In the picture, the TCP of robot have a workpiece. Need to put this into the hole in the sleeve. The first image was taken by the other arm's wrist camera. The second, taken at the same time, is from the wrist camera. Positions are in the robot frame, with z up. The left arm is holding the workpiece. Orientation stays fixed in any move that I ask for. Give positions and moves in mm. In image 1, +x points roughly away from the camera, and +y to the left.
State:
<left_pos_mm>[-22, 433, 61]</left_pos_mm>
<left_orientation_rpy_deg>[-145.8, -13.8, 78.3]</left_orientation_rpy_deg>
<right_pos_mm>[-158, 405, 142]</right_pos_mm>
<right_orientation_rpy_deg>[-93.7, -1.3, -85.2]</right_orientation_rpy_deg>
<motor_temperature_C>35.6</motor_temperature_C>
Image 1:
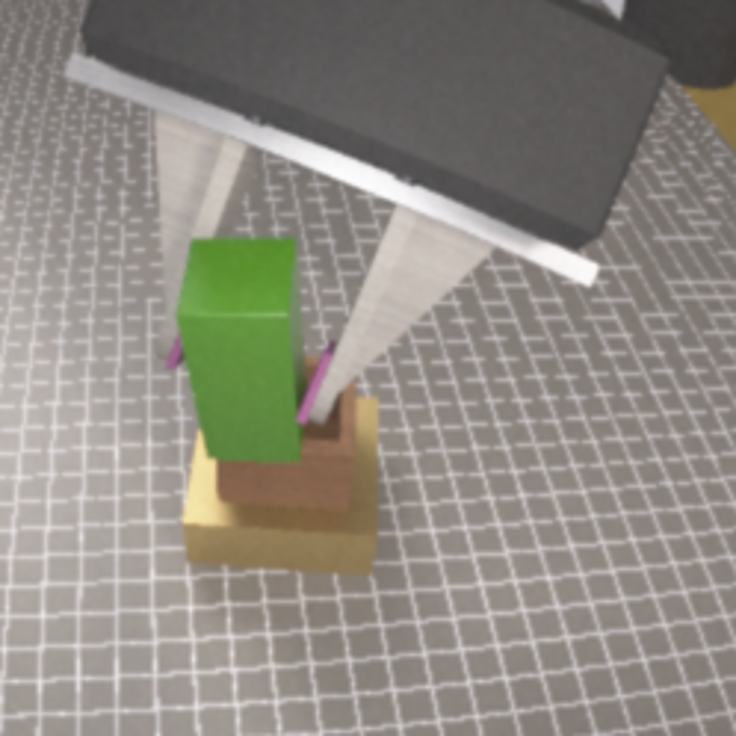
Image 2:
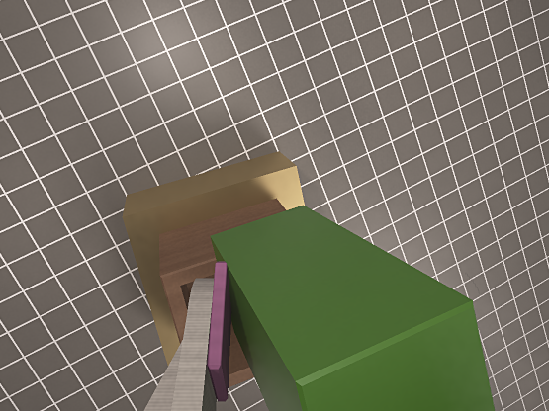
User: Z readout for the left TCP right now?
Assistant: 61
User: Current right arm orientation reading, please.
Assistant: [-93.7, -1.3, -85.2]
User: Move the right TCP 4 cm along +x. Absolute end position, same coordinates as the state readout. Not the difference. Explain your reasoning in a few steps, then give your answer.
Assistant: Now at [-158, 405, 142]
Move by [40, 0, 0]
x: -158 + 40 = -118
y: 405 + 0 = 405
z: 142 + 0 = 142
So: [-118, 405, 142]
